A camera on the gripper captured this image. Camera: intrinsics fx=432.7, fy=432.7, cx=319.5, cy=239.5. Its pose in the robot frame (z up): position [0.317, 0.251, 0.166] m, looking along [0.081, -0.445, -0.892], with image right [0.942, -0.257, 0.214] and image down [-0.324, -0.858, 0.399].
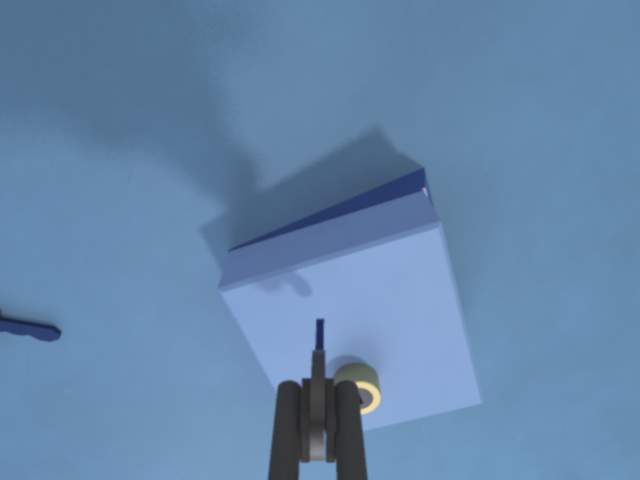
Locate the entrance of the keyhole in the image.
(357, 398)

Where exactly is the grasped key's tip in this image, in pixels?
(320, 320)

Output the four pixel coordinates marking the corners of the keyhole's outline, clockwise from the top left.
(351, 393), (358, 392), (363, 403), (356, 405)

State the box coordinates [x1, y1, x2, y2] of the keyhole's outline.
[351, 392, 363, 405]

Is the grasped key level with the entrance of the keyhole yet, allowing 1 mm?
Yes

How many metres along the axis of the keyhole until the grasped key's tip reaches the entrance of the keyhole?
0.0002 m

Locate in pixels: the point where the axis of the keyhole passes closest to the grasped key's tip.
(357, 399)

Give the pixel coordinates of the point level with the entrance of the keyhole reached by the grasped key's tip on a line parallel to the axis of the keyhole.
(320, 320)

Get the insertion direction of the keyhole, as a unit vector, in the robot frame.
[0.22, 0.02, -0.97]

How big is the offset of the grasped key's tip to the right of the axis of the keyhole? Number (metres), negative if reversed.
-0.0117

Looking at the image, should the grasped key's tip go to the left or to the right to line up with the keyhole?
Right

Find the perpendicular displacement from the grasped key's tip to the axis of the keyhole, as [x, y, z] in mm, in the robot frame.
[4.1, -40.7, 0.2]

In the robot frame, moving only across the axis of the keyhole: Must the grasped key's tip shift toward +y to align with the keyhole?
No

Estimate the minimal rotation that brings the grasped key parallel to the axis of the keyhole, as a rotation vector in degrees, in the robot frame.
[0, 1, 0]

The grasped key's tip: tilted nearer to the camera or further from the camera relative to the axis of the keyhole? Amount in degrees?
0°

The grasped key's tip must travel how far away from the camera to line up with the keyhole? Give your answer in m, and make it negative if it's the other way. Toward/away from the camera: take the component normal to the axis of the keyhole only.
0.0391

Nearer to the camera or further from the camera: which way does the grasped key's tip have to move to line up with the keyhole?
Further

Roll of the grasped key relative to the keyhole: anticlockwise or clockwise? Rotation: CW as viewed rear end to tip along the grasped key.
Clockwise
